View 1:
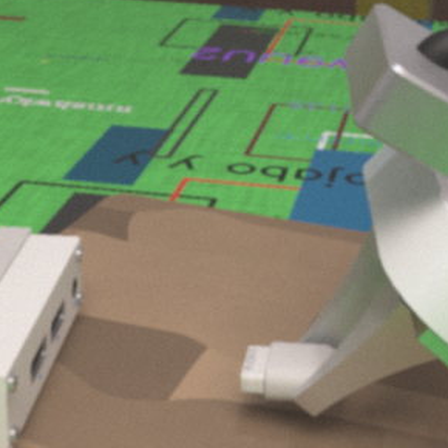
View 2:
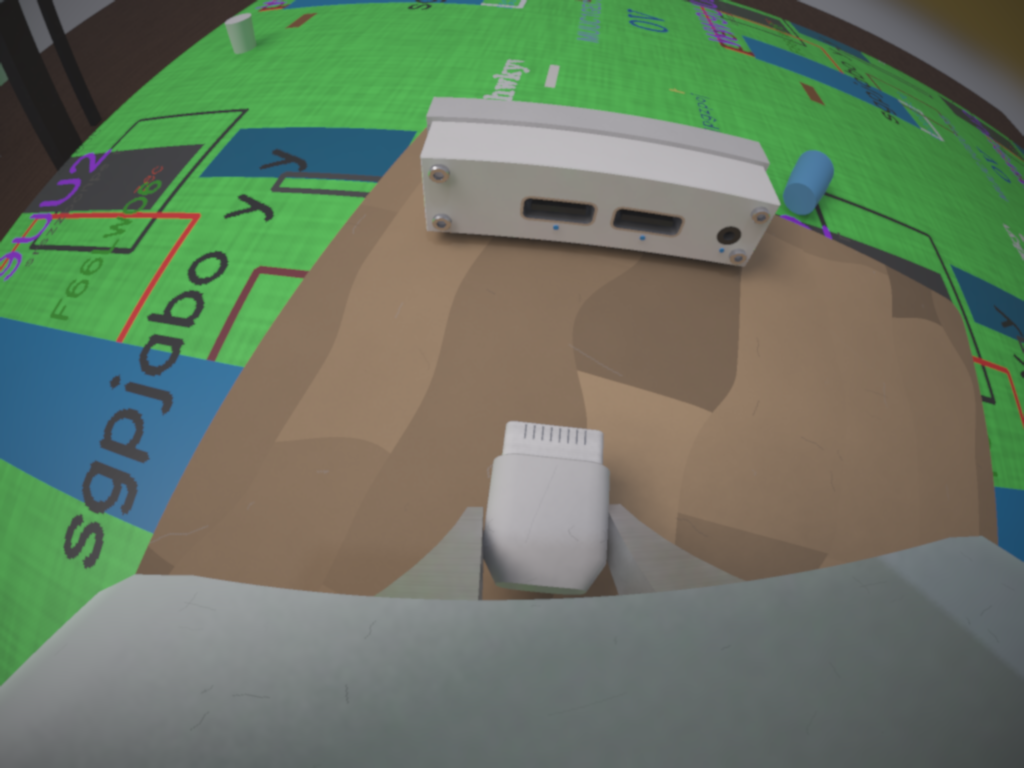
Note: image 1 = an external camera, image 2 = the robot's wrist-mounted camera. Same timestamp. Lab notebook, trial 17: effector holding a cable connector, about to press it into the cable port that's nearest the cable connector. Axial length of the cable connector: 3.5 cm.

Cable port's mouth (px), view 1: [39, 358]
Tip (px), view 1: [245, 368]
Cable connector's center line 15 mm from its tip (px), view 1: [285, 371]
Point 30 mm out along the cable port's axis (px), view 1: [120, 363]
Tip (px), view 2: [554, 433]
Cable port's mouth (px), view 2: [558, 211]
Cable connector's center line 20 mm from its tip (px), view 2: [547, 518]
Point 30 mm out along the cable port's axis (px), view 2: [558, 281]
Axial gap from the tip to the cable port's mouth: 76.1 mm
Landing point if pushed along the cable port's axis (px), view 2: [557, 208]
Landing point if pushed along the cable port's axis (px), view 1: [38, 357]
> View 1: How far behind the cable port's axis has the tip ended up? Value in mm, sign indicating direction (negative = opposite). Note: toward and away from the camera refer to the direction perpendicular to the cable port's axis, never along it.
-1.1
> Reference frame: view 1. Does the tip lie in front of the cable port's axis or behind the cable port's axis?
In front
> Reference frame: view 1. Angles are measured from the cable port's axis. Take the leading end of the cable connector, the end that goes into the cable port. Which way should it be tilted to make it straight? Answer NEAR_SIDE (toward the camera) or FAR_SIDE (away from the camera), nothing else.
NEAR_SIDE
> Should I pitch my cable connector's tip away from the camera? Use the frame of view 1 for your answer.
No.
